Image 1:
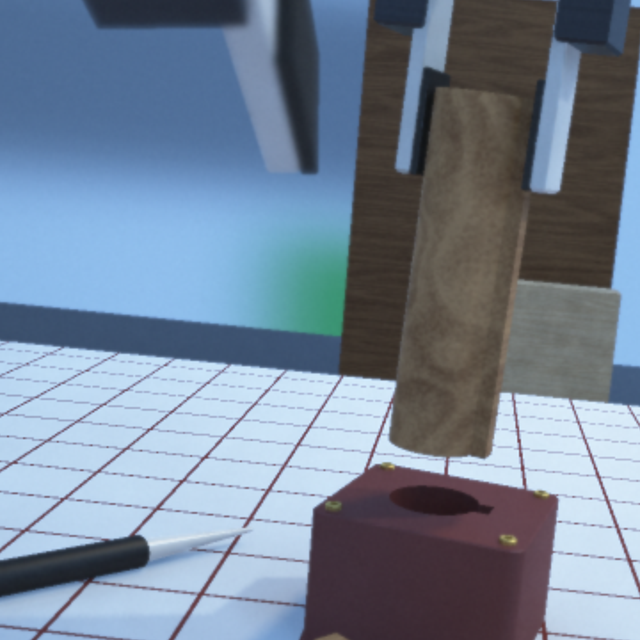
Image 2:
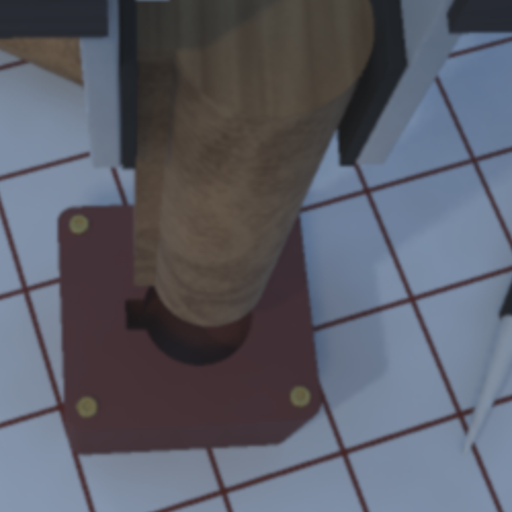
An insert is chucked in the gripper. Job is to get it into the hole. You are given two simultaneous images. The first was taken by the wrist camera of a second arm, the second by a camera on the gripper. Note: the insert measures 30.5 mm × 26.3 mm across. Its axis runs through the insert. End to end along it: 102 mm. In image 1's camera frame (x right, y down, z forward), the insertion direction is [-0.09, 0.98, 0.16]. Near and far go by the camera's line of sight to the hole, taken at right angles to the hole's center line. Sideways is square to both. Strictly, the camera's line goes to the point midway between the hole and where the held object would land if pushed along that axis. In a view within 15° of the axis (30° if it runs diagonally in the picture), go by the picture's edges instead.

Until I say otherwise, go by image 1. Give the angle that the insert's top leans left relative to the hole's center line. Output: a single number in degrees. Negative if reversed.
-2

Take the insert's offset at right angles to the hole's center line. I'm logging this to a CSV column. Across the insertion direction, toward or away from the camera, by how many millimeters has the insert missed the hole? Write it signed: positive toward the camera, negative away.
3.9

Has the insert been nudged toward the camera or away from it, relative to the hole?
Toward it

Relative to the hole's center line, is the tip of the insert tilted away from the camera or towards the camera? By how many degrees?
0 degrees
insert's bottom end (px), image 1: [432, 444]
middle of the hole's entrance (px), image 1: [434, 499]
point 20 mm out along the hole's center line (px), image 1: [440, 435]
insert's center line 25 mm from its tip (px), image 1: [444, 361]
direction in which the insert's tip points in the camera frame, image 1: [-0.14, 0.98, 0.16]
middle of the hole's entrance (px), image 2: [197, 311]
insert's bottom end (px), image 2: [209, 270]
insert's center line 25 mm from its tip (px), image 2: [218, 232]
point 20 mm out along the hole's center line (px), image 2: [207, 286]
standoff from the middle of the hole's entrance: 18.2 mm
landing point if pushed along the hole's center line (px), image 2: [200, 295]
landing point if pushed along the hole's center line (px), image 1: [426, 503]
